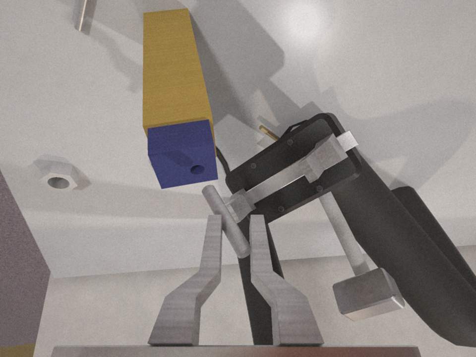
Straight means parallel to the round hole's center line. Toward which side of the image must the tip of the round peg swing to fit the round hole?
Right
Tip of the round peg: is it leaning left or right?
Left.
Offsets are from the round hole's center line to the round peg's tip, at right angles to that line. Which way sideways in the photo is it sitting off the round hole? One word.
right
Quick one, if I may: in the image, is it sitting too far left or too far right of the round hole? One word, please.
right
